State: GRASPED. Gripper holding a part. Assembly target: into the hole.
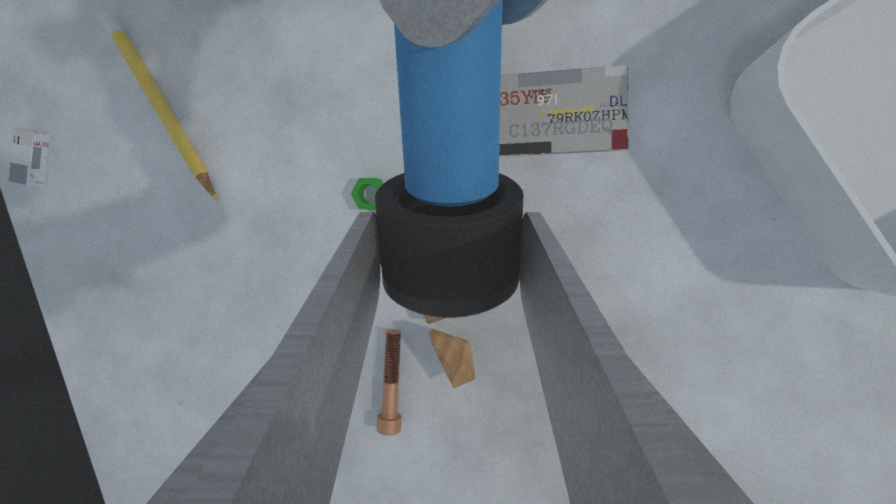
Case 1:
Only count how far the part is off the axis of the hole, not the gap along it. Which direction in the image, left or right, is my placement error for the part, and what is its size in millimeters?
Right, 0.7 mm
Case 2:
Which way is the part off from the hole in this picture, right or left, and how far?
Right, 0.7 mm
